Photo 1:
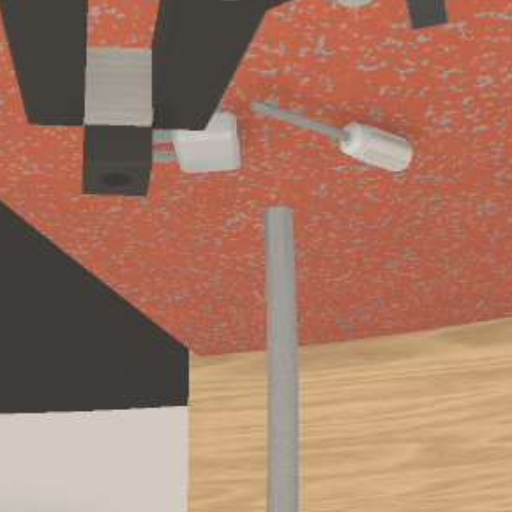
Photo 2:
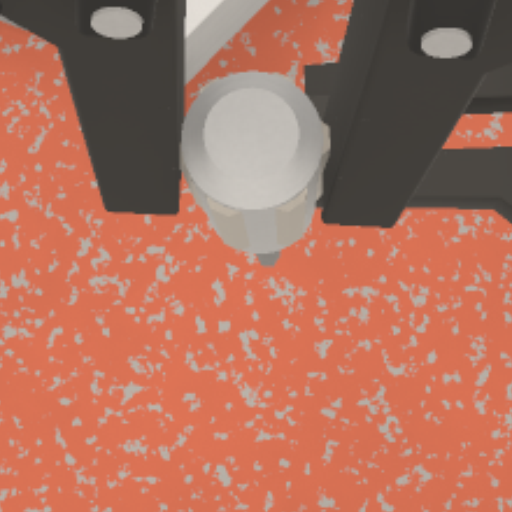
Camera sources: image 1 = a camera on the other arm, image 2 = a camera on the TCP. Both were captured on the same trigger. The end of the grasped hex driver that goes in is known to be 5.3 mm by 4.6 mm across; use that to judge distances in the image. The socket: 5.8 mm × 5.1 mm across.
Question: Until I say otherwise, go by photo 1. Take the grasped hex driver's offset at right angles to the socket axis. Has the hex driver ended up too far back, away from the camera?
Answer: Yes

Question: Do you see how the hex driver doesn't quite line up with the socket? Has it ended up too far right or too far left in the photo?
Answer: It's ended up too far right.

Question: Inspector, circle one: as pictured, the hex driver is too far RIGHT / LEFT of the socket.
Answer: Right

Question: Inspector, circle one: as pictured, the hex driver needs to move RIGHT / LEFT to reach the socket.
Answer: Left

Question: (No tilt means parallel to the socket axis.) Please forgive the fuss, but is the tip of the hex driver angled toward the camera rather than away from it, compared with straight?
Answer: Yes

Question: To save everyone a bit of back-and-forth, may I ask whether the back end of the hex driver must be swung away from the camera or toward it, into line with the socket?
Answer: Toward
